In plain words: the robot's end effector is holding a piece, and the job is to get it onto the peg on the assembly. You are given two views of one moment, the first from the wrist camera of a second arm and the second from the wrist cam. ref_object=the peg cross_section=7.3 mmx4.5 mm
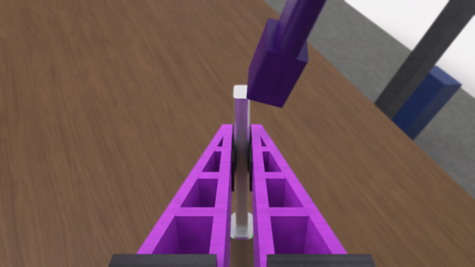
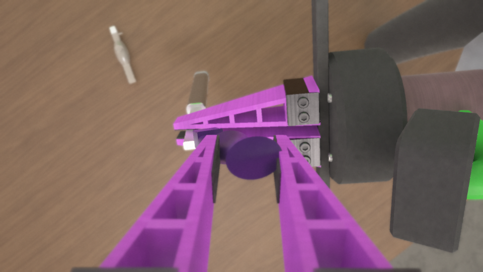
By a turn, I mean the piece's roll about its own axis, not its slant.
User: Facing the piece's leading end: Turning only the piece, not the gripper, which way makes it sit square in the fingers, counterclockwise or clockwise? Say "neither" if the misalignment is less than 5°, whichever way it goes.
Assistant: counterclockwise
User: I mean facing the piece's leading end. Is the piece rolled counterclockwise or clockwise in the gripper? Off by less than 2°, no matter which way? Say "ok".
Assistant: clockwise
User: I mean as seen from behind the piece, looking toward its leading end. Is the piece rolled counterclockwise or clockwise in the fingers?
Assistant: counterclockwise
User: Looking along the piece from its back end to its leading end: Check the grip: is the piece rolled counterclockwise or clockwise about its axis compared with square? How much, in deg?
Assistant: counterclockwise, 7°
